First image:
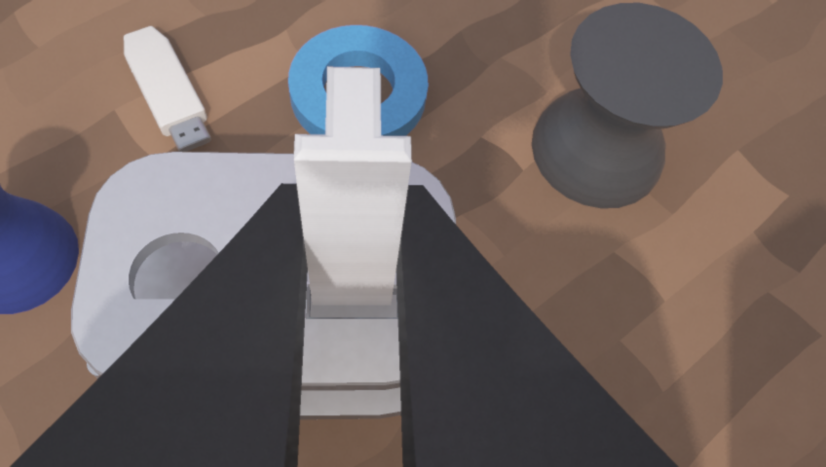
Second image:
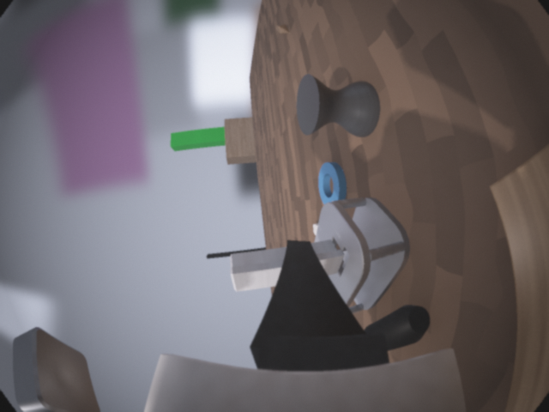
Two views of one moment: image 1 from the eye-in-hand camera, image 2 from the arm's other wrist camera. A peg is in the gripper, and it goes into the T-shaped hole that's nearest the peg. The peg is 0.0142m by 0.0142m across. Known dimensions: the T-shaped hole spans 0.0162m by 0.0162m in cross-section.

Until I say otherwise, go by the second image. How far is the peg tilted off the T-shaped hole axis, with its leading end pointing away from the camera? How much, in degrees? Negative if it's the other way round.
0
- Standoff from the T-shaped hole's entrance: 0.2 mm
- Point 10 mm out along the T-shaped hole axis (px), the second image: (319, 257)
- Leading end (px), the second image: (336, 253)
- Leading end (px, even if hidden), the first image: (352, 271)
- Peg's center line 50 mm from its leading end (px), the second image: (235, 270)
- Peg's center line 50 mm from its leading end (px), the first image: (353, 116)
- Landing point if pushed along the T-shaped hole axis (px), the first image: (352, 271)
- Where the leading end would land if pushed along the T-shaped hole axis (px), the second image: (336, 253)
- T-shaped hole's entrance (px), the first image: (354, 275)
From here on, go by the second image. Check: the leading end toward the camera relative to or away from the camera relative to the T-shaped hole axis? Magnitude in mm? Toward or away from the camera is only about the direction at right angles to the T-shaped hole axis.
Away, 0.8 mm
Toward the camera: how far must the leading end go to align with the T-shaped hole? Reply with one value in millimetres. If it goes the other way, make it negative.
0.8
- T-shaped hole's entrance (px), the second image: (337, 254)
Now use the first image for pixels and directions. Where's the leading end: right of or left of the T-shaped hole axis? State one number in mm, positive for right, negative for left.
-0.4
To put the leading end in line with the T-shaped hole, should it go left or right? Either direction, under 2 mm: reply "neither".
neither
